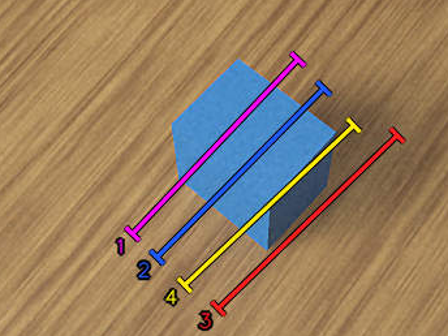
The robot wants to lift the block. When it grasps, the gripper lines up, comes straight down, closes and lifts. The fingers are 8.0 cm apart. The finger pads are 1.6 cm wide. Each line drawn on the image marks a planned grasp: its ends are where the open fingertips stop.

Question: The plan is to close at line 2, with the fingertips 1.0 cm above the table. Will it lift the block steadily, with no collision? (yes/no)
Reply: yes
